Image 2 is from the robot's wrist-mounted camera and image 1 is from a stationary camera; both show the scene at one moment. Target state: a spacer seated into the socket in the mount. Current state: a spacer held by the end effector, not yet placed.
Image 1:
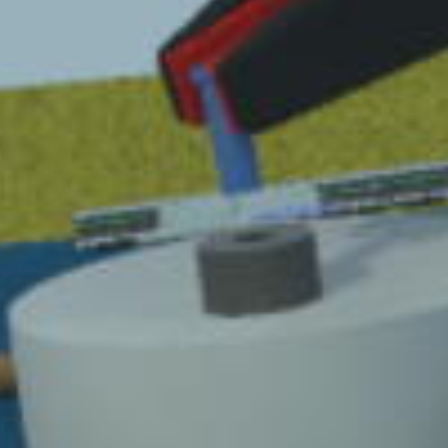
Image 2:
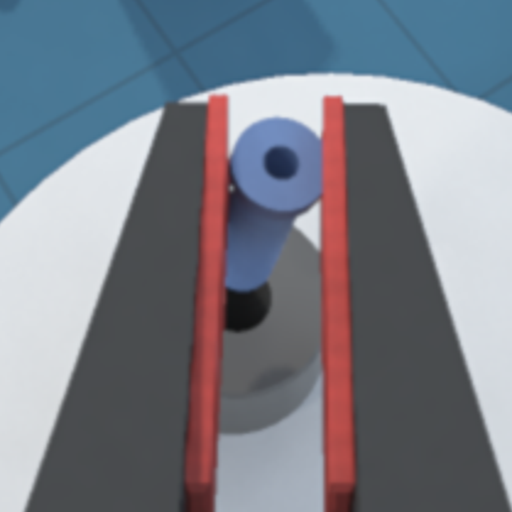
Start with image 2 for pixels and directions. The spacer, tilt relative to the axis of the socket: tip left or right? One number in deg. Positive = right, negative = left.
-7.4
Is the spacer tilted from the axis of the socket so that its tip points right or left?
Left
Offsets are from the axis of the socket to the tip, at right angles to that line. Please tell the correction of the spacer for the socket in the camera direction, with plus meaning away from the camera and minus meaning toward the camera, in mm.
-1 mm
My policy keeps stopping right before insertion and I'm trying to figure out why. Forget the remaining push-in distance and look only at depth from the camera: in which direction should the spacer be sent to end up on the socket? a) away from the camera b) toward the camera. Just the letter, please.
b
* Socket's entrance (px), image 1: (254, 237)
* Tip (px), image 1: (243, 192)
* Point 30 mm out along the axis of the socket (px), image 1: (229, 52)
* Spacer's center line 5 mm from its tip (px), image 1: (236, 161)
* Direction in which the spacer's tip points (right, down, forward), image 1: [0.21, 0.97, 0.09]
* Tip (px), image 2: (241, 257)
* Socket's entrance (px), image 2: (237, 297)
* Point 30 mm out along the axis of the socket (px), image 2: (251, 161)
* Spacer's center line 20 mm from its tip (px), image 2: (279, 166)
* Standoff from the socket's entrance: 8 mm
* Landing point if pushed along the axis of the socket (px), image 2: (237, 288)
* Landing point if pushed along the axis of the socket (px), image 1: (249, 238)
